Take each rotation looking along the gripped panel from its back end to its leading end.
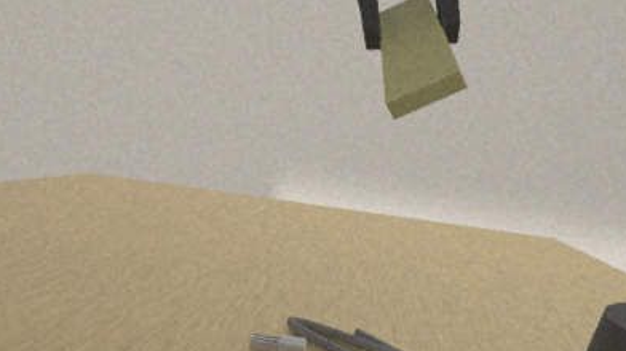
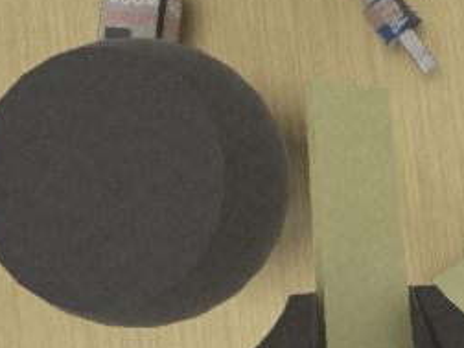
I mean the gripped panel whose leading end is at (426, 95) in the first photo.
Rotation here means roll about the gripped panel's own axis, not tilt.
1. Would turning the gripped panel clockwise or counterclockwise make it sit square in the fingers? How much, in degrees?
20.9° counterclockwise
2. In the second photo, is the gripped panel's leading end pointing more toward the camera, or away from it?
Away
